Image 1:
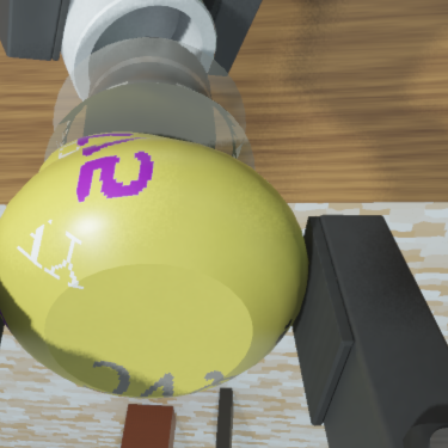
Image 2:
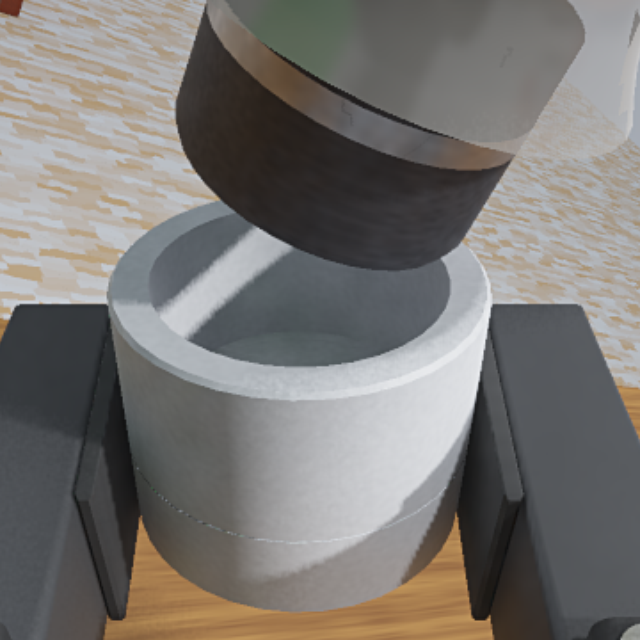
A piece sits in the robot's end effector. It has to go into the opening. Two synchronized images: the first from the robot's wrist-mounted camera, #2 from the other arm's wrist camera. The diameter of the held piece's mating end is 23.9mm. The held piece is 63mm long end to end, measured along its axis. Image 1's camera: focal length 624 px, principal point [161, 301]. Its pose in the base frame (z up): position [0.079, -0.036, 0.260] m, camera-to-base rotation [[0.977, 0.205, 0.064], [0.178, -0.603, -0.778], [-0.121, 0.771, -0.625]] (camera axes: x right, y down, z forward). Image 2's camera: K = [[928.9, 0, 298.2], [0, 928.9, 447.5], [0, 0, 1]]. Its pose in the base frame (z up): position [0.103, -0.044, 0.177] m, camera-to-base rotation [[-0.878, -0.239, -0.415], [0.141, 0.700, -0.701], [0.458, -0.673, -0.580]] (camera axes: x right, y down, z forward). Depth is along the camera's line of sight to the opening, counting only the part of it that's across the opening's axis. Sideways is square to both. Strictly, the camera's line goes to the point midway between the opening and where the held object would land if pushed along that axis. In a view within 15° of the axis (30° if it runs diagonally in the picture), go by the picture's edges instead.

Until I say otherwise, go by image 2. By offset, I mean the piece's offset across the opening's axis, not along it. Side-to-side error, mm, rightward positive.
2 mm
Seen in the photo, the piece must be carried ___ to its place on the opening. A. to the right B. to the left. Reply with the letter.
B
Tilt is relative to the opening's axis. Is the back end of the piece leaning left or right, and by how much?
Right, 21°
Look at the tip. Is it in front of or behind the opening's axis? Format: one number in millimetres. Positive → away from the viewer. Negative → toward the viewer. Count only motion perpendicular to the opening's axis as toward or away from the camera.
1
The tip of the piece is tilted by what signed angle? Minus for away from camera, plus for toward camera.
-5°
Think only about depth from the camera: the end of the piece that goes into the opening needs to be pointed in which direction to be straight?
Toward the camera
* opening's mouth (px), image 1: [146, 61]
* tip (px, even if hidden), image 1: [150, 93]
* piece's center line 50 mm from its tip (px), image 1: [149, 269]
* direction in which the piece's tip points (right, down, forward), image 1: [-0.01, -0.73, 0.68]
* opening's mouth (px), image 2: [299, 276]
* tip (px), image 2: [322, 170]
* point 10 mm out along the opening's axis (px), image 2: [299, 160]
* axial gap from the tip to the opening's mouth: 9 mm
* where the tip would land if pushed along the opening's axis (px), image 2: [320, 268]
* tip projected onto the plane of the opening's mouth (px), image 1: [136, 66]
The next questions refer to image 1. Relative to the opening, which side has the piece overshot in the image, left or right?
Left
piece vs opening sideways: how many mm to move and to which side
2 mm, right
